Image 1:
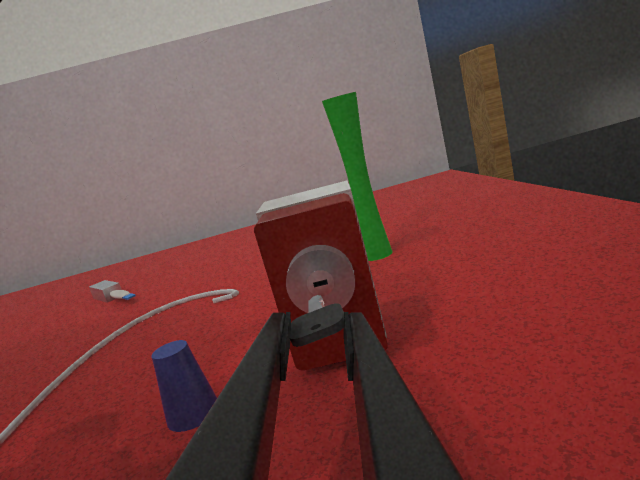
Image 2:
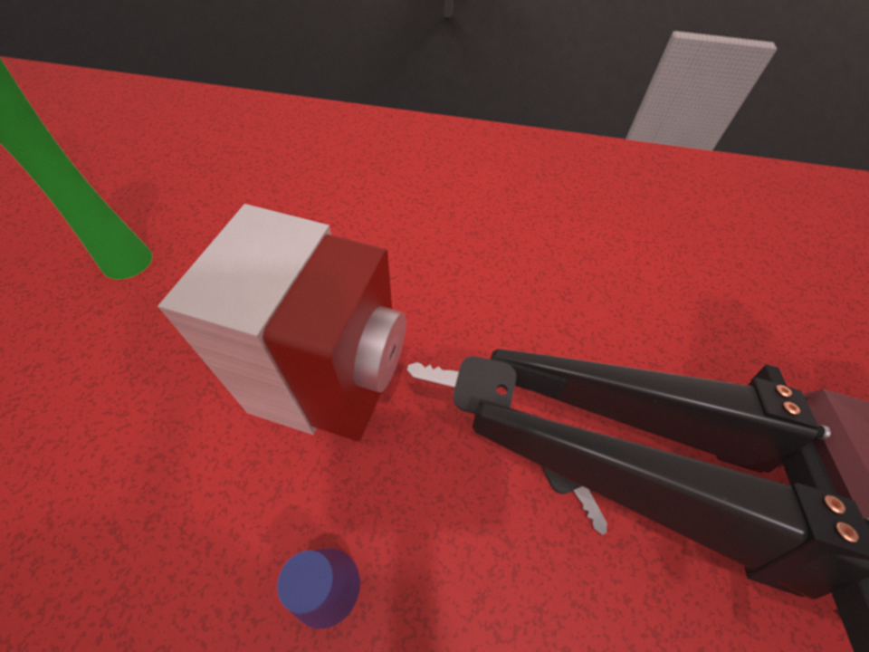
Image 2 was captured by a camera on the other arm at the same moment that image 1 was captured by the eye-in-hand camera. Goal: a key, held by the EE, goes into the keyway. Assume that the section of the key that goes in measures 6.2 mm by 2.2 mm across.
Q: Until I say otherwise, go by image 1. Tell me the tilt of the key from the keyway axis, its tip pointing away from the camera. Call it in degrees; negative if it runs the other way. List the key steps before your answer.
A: If it were straight, the key would be seen about 22° from end-on
It's seen about 19° from end-on
Its back end leans 22 - 19 = 3° nearer to the camera, so its tip points further from the camera
So: 3
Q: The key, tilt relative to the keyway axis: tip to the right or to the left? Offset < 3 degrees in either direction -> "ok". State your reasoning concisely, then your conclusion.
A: Tip at (316, 298)
30 mm back along its center line: (317, 325)
If it were straight, that would be at (315, 328)
The difference has a component of 1.9 px to the right
At about 2.72 px/mm, that's 1.9 / 2.72 = 0.7 mm
Its back end leans asin(0.7 / 30) = 1° that way, so its tip points to the left
So: ok
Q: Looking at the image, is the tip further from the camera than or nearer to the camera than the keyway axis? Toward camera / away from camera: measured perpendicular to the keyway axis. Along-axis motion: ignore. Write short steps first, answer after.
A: Image 1: tip at (316, 298), keyway at (320, 283)
Image 2: tip at (408, 368), keyway at (392, 352)
Let g be the gap along the axis, d the offset away from image 1's camera, and s the offset to the right in image 1
s ≈ -1.6 mm
In image 1 it looks 6.3 mm out along the axis: 0.34 g + 0.94 d + 0.01 s = 6.3
In image 2 it looks 7.3 mm out along the axis: 0.98 g + 0.15 d + 0.15 s = 7.3
Solving: g = 7.1 mm, d = 4.2 mm
So: further
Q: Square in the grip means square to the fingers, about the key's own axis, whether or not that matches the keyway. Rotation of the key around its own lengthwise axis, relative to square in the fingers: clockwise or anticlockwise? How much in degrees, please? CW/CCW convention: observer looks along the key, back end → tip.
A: anticlockwise, 22 degrees
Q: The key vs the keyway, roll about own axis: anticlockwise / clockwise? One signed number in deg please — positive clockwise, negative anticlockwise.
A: -7
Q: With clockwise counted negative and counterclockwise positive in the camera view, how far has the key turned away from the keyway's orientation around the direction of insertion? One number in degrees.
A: +7°
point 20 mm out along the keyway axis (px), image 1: (320, 300)
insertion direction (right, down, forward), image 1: [0.01, -0.25, 0.97]
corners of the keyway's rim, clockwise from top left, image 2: (395, 343), (395, 346), (389, 361), (389, 357)
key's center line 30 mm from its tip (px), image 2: (487, 387)
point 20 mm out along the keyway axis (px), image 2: (443, 367)
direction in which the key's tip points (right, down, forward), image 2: [-0.96, -0.22, 0.15]
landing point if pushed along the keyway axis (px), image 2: (390, 363)
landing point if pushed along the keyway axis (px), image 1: (316, 292)
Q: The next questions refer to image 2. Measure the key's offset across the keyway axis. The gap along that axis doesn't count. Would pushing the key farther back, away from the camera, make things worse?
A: Yes
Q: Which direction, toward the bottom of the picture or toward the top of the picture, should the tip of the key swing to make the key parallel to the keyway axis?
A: up
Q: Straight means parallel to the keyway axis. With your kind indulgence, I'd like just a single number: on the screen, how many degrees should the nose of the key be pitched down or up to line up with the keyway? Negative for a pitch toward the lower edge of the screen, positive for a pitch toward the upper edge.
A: +3°
